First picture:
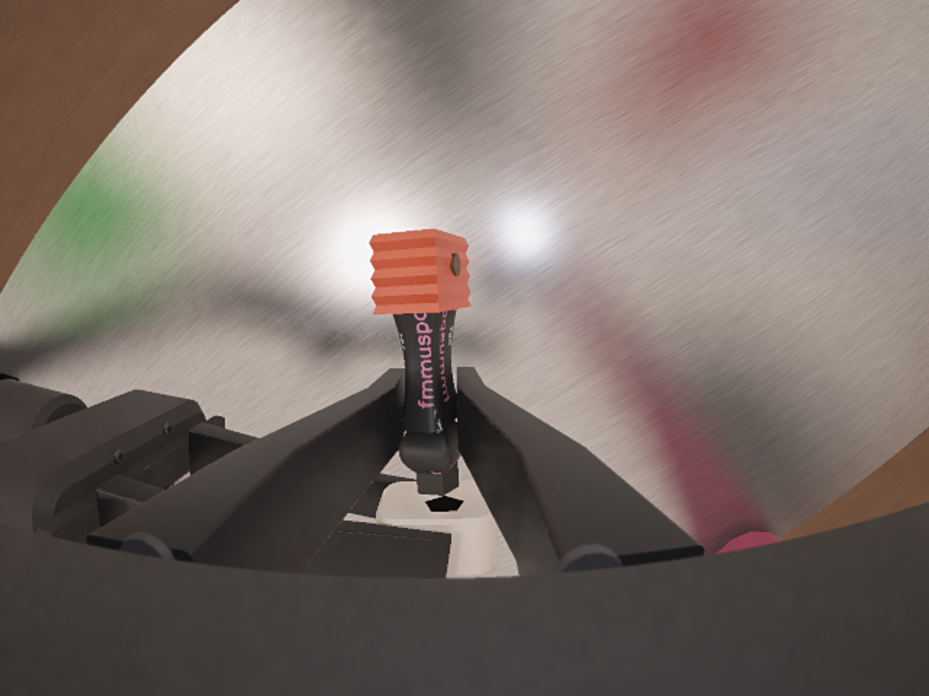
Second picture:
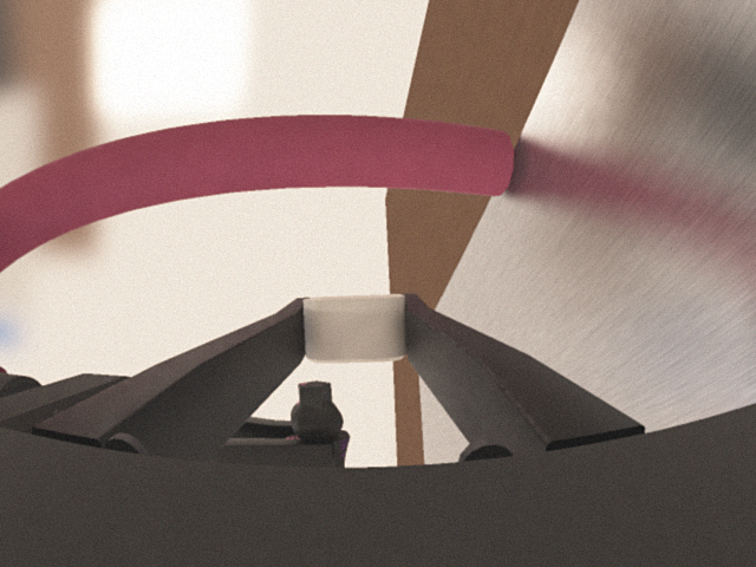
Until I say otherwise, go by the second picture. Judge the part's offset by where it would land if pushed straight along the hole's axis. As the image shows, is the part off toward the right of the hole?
No
